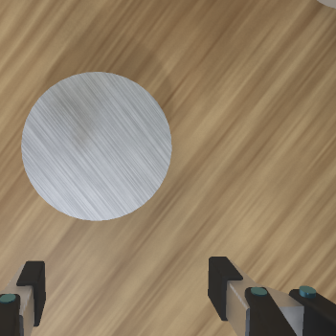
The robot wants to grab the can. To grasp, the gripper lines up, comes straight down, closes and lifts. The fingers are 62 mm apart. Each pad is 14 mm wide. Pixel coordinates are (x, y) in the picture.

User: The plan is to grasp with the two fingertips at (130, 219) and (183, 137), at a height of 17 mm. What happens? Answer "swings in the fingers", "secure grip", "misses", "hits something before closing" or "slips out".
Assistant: slips out
